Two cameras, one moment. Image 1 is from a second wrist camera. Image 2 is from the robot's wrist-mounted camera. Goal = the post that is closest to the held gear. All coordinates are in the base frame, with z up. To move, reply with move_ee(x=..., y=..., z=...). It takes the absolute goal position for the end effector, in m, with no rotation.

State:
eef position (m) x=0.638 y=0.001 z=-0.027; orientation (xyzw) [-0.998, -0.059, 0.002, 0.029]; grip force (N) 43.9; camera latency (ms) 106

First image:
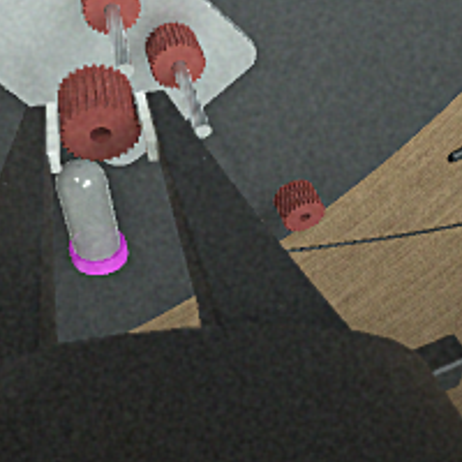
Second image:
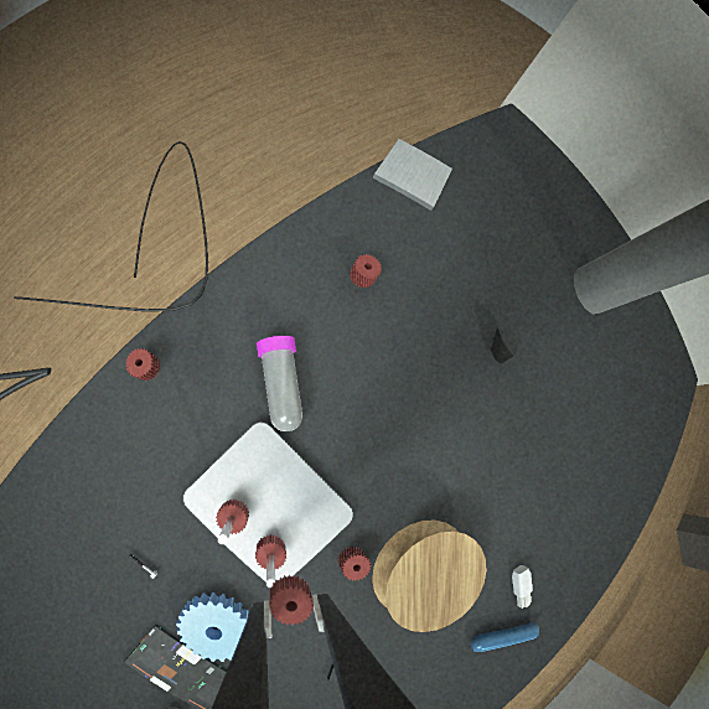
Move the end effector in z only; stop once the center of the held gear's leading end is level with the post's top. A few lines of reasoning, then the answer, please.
Now at x=0.638 y=0.001 z=-0.027
Move by x=0.000 y=0.000 z=-0.011
x: 0.638 + 0.000 = 0.638
y: 0.001 + 0.000 = 0.001
z: -0.027 - 0.011 = -0.038
=> move_ee(x=0.638, y=0.001, z=-0.038)
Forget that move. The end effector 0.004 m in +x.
move_ee(x=0.642, y=0.001, z=-0.027)
